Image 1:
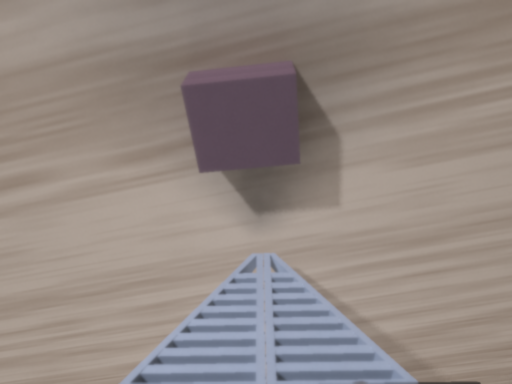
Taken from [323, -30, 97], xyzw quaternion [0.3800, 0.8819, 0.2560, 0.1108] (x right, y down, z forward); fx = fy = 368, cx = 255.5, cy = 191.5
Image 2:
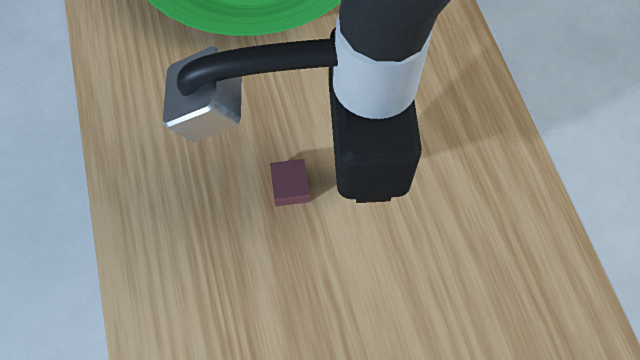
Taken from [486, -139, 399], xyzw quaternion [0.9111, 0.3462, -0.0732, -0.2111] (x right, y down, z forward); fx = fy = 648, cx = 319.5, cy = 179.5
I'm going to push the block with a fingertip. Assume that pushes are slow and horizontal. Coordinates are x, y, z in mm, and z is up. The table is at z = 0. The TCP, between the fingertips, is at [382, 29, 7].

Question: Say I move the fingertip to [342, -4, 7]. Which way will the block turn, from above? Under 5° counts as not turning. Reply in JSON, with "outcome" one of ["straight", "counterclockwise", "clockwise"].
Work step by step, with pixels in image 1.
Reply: The push goes from [263, 258] to [277, 105].
In image 1, it goes mostly up.
The center of mass is at [244, 117].
The push's line passes right of the center of mass.
Pushing up, right of the center of mass, turns it counterclockwise.
Answer: {"outcome": "counterclockwise"}

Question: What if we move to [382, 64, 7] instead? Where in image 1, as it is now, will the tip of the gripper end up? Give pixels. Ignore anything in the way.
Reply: [332, 308]

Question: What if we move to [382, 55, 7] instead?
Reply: [316, 296]
